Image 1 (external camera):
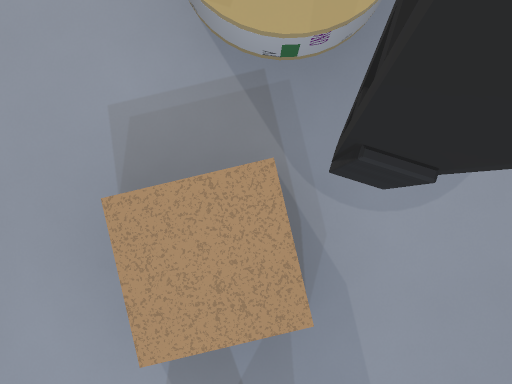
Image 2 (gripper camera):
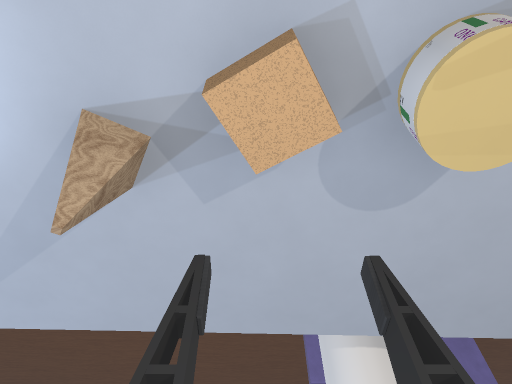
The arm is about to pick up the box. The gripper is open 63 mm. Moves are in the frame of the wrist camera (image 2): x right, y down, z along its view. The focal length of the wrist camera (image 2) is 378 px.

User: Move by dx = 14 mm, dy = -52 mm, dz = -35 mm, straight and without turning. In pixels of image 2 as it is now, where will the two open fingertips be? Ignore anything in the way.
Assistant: [241, 124] and [435, 125]

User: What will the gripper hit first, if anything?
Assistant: Nothing

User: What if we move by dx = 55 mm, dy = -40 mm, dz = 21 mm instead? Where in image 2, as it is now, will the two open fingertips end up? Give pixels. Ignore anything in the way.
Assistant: [332, 171] and [465, 172]

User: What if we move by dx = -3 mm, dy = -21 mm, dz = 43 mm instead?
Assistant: [215, 209] and [334, 210]

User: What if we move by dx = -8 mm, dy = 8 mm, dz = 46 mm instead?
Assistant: [206, 261] and [323, 262]

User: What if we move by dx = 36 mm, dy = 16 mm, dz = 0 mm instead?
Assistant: [297, 302] and [447, 302]

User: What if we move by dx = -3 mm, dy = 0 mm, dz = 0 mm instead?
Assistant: [204, 264] and [355, 264]

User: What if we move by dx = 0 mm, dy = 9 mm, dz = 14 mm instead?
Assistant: [215, 278] and [354, 278]

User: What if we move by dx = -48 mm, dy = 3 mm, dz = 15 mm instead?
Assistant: [108, 264] and [247, 265]
